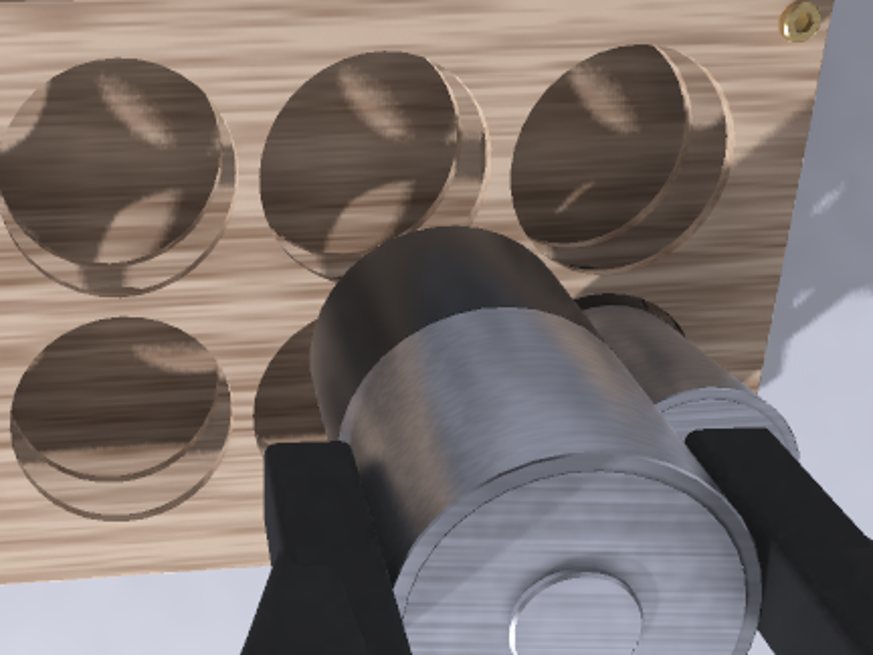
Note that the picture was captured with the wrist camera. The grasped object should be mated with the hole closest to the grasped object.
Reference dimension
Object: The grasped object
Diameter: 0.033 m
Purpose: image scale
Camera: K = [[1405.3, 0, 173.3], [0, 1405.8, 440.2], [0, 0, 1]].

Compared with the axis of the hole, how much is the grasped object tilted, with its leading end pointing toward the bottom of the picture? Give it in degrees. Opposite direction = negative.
-1

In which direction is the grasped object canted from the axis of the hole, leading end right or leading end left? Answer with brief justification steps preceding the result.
Leading end at (440, 351)
50 mm back along its center line: (541, 557)
If it were straight, that would be at (603, 548)
The difference has a component of 59.5 px left
At about 10.22 px/mm, that's 59.5 / 10.22 = 5.8 mm
Its tail end leans asin(5.8 / 50) = 7° that way, so its leading end points right
So: Right

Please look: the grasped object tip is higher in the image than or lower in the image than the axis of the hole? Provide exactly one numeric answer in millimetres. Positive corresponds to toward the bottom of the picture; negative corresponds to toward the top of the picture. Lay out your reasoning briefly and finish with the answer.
Leading end at (440, 351), hole at (376, 172)
Gap along the axis ≈ 42.5 mm
Pushed straight in, it lands at (356, 248)
Its miss has a component of 74.9 px toward the bottom of the picture
Scale that way ≈ 6.46 px/mm
Offset = 74.9 / 6.46 = 11.6 mm
So: 11.6
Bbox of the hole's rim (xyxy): [260, 51, 491, 285]
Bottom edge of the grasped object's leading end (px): (430, 467)
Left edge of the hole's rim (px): (259, 176)
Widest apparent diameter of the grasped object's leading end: 267 px
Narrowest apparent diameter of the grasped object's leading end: 235 px
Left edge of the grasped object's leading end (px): (310, 351)
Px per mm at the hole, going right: 6.5
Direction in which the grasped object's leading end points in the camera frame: [-0.02, -0.44, 0.90]
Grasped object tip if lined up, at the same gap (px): (467, 261)
